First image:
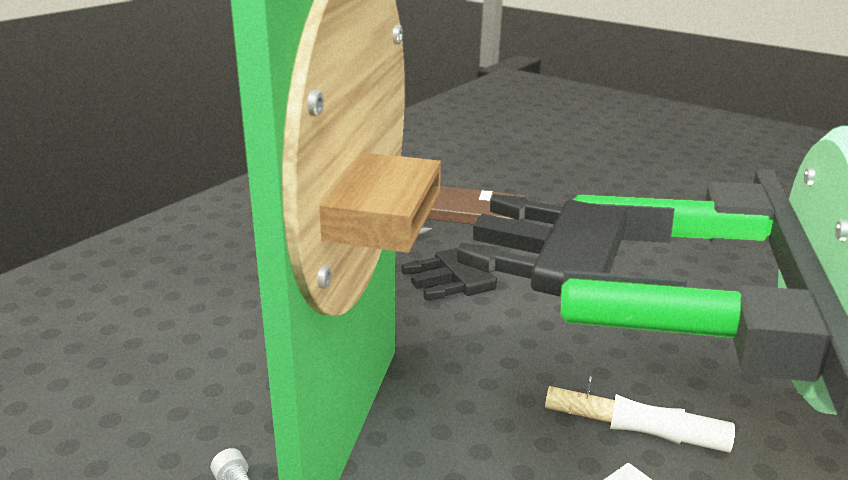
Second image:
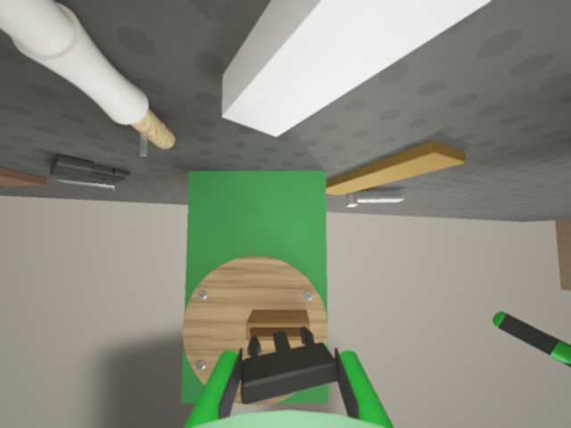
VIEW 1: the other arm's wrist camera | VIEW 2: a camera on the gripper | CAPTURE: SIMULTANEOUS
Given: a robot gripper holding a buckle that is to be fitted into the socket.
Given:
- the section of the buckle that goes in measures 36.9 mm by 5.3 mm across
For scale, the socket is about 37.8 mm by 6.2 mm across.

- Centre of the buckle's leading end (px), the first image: (476, 226)
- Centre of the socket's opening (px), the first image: (426, 203)
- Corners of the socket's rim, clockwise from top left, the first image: (439, 171), (438, 188), (411, 240), (411, 221)
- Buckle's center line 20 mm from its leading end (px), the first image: (540, 239)
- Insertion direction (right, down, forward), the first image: [-0.97, -0.13, 0.19]
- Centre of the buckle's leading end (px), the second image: (279, 335)
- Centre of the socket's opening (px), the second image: (278, 331)
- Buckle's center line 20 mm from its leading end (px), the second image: (284, 354)
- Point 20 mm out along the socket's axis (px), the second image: (276, 347)
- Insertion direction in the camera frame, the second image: [0.00, 0.07, 1.00]
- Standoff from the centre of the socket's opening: 16.3 mm
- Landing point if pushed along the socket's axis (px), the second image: (280, 324)
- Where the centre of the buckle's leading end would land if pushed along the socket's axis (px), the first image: (424, 220)
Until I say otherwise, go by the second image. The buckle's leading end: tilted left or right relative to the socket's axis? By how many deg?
10° left
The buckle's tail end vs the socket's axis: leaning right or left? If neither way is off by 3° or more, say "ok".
Right
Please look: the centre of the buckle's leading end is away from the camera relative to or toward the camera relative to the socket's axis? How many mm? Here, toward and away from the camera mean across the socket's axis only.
5.1 mm toward
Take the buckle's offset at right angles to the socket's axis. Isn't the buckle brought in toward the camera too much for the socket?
Yes
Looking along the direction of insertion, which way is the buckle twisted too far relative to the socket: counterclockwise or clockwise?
counterclockwise
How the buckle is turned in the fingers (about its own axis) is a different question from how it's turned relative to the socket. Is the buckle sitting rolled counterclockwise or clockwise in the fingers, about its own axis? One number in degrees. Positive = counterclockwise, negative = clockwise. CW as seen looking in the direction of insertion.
6
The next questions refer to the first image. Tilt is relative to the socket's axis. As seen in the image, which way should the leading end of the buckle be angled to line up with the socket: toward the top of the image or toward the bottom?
bottom
